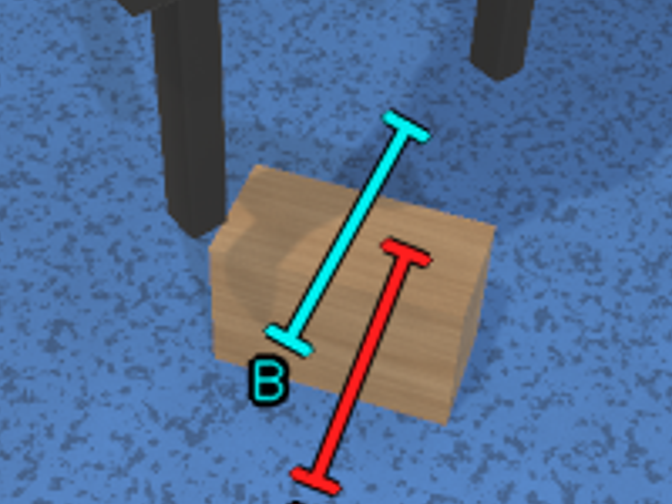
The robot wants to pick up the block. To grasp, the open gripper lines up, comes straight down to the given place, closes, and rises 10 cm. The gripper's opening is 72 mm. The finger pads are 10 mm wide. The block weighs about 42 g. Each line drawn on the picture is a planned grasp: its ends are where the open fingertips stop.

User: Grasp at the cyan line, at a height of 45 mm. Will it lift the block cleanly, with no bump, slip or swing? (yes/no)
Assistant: no
